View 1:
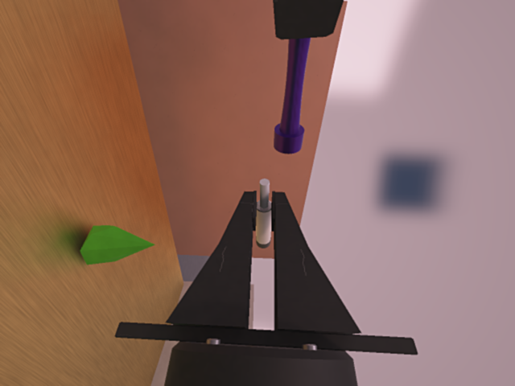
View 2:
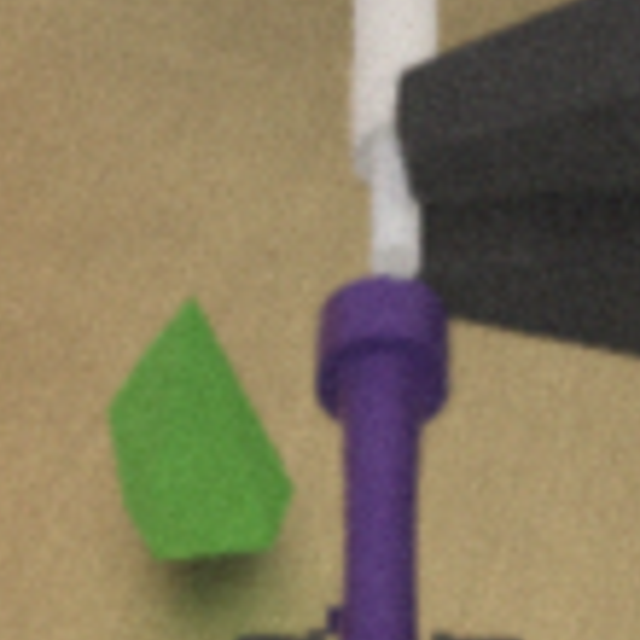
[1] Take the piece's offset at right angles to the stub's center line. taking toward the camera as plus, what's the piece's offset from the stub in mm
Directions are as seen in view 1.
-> -2 mm

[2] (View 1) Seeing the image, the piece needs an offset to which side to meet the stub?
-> The left

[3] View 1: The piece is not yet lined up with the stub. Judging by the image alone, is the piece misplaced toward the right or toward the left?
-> Toward the right
